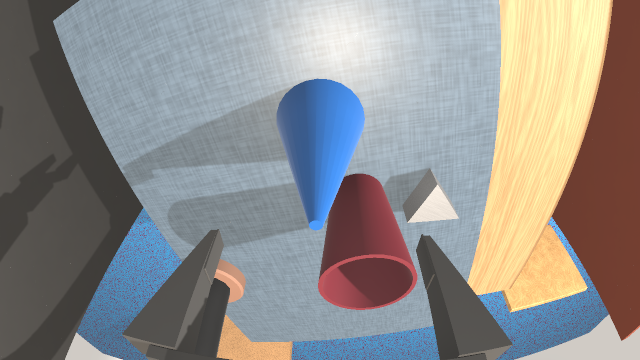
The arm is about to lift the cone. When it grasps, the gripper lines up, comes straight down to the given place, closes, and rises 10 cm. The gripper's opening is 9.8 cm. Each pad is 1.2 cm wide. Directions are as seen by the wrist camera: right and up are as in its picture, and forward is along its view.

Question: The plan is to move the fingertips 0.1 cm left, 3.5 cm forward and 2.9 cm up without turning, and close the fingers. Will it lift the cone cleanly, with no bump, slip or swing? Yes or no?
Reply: Yes

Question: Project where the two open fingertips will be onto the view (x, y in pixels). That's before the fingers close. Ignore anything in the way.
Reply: (237, 179) and (399, 183)

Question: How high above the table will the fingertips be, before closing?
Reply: 9.3 cm

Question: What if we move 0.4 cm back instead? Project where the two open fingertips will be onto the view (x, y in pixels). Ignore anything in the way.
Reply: (218, 239) and (421, 244)

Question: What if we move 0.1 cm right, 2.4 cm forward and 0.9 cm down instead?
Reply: (236, 245) and (406, 249)

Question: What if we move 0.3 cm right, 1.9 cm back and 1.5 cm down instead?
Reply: (216, 279) and (435, 283)

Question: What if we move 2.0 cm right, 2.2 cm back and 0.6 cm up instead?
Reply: (249, 235) and (474, 236)

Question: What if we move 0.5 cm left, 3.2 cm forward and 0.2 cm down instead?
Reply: (230, 231) and (393, 235)

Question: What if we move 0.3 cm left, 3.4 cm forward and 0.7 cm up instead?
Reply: (233, 214) and (396, 219)

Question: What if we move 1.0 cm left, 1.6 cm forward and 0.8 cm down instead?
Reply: (215, 245) and (392, 251)

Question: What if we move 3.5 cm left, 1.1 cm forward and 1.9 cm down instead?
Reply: (173, 263) and (347, 274)
